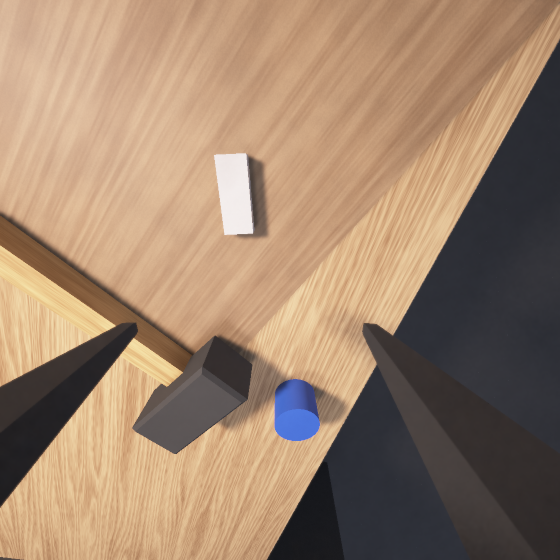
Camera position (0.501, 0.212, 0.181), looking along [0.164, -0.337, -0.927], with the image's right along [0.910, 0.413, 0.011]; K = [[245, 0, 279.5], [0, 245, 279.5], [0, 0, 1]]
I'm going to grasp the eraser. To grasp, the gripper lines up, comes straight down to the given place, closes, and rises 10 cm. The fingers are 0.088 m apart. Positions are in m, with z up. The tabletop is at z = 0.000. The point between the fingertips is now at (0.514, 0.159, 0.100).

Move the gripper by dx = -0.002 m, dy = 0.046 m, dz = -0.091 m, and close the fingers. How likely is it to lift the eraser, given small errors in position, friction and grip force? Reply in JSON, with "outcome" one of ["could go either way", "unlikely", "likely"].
{"outcome": "could go either way"}

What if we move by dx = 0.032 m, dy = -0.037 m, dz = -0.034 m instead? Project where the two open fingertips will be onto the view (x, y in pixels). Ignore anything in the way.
(209, 362) and (357, 362)

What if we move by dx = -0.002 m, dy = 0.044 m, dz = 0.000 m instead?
(160, 219) and (427, 222)
